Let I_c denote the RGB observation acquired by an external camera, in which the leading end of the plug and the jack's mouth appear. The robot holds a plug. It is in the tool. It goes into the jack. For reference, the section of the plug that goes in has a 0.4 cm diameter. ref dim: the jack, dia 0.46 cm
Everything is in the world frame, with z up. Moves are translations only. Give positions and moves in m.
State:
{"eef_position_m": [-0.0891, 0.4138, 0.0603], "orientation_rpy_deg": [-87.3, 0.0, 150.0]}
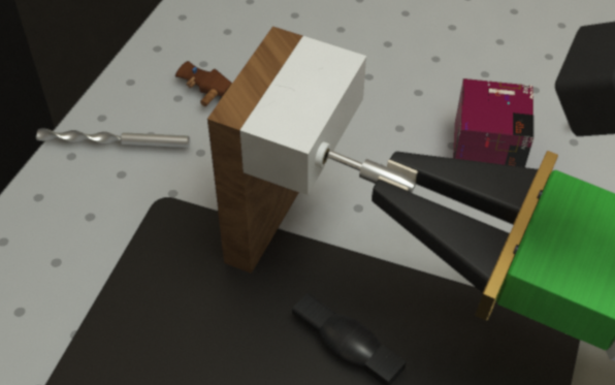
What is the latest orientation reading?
[-87.3, 0.0, 150.0]

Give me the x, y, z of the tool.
[-0.0891, 0.4138, 0.0603]
